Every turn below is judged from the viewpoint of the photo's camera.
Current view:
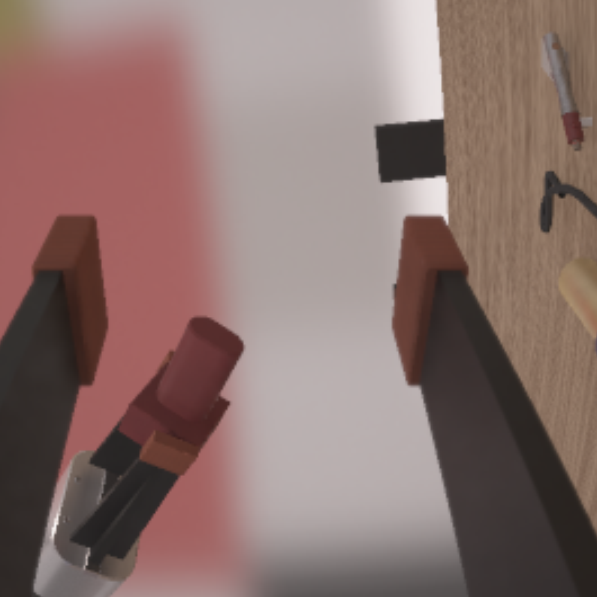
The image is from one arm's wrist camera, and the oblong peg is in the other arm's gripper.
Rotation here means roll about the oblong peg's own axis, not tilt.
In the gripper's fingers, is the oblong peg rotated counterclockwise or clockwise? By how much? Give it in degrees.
clockwise, 21 degrees
